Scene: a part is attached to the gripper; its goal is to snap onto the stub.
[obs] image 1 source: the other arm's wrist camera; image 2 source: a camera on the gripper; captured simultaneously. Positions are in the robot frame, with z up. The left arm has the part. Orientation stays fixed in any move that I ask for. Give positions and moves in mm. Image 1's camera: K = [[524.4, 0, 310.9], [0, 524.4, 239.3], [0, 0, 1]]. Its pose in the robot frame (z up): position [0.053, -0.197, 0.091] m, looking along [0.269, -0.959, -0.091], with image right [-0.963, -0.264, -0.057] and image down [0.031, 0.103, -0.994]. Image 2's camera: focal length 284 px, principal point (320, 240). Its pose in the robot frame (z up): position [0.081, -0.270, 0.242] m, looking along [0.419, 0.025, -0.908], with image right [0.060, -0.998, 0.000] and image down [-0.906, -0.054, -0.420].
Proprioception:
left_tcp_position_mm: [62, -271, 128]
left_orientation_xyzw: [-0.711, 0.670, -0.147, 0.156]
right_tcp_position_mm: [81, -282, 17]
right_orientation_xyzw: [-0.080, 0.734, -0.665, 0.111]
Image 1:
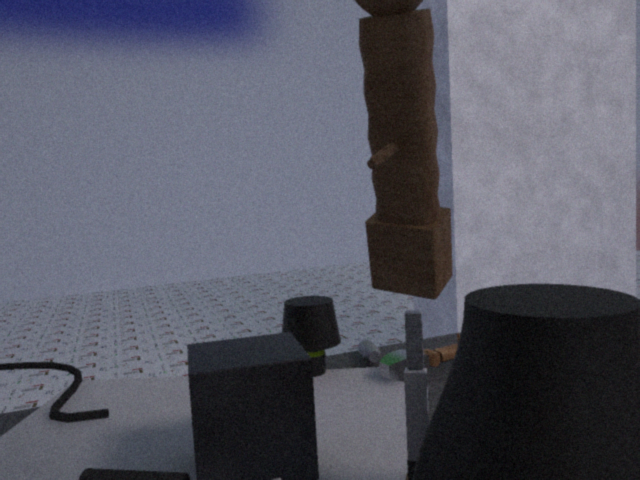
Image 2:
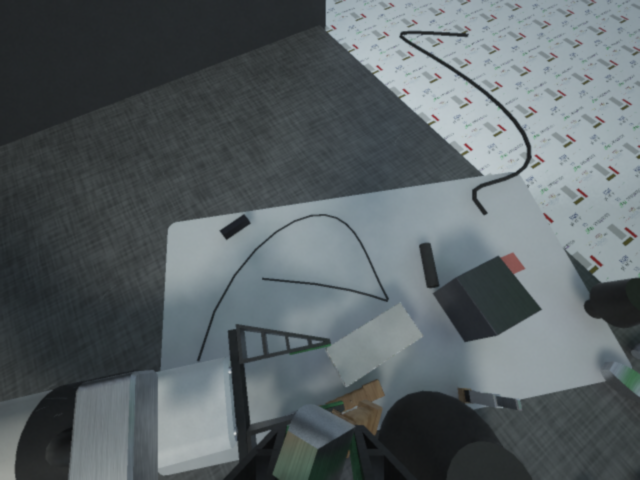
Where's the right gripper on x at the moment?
81

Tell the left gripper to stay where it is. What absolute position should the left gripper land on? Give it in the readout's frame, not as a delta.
[62, -271, 128]

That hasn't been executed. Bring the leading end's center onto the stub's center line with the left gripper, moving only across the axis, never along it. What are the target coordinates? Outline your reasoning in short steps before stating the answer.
Now at [62, -271, 128]
Move by [8, -94, 0]
x: 62 + 8 = 70
y: -271 - 94 = -365
z: 128 + 0 = 128
Answer: [70, -365, 128]

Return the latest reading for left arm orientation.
[-0.711, 0.670, -0.147, 0.156]
